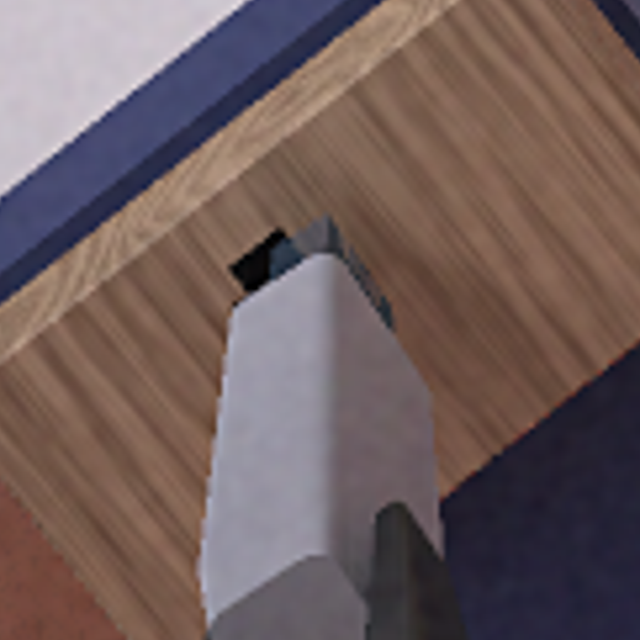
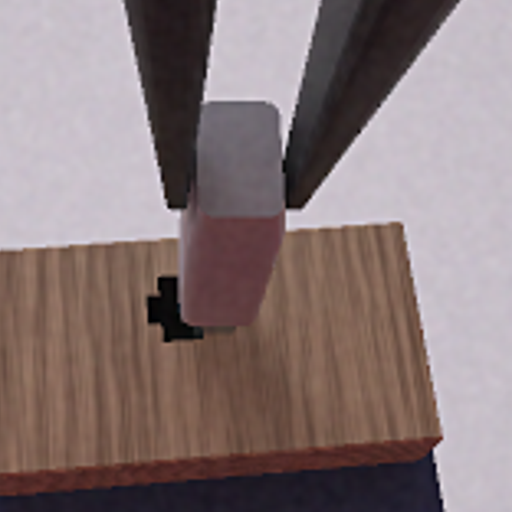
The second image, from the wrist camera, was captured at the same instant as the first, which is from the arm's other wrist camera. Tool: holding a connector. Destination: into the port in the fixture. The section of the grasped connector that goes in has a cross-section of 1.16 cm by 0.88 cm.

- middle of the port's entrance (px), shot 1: (290, 293)
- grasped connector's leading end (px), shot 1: (332, 277)
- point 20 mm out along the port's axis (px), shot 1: (281, 395)
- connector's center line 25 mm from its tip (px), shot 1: (329, 417)
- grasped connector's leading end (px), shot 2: (212, 301)
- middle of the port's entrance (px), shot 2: (180, 307)
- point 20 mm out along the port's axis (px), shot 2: (185, 264)
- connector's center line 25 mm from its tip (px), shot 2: (222, 249)
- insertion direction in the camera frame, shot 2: [-0.04, 0.39, 0.92]
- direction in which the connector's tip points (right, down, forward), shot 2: [-0.02, 0.36, 0.93]
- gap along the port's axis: 3.0 mm
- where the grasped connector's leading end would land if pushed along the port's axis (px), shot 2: (210, 307)
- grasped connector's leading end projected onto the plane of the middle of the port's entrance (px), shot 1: (332, 263)
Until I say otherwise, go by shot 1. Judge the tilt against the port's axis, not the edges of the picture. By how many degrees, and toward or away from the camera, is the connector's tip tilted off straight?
2 degrees, toward the camera.
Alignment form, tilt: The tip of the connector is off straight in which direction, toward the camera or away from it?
The tip is off straight by 2° toward the camera.
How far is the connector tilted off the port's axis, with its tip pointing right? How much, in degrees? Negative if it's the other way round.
0
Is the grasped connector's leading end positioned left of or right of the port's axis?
right
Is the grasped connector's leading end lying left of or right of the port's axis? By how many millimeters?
4.1 mm right
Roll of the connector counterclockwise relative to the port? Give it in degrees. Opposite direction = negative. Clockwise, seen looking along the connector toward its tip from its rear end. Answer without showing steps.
-5
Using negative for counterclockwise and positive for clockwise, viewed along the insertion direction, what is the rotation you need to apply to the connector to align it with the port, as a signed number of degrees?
-5°
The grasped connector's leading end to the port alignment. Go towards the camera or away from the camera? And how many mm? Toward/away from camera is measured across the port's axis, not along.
3.2 mm away
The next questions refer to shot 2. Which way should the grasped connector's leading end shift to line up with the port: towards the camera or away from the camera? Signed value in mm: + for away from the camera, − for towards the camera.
-1.0
